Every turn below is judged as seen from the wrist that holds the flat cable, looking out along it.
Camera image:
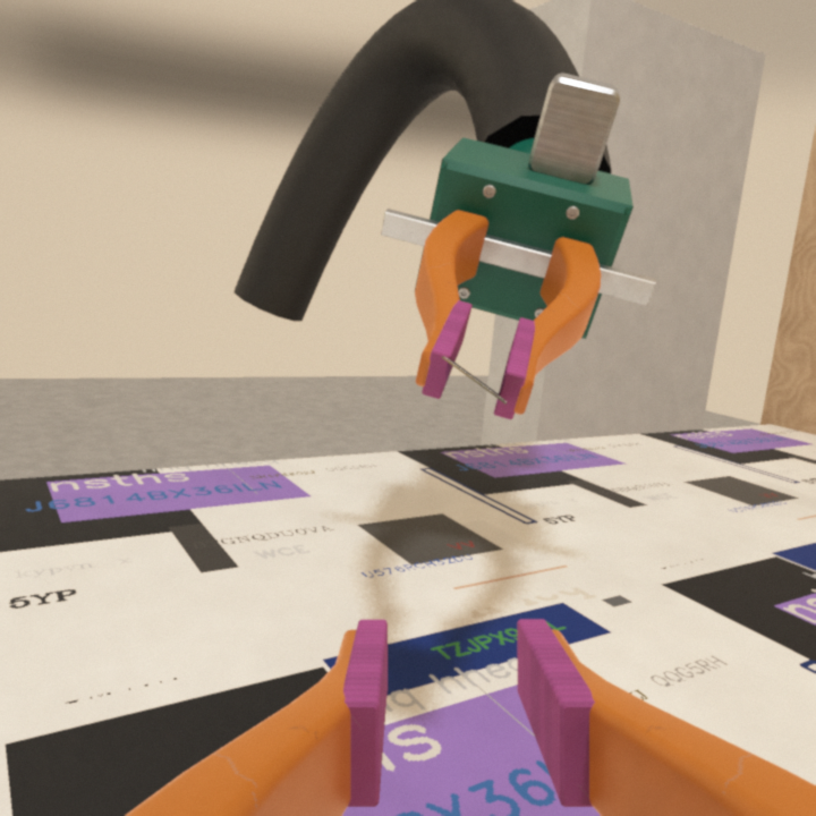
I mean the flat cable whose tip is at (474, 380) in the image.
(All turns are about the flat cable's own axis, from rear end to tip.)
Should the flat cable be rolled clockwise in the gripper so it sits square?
Yes
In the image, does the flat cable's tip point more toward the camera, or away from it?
Toward
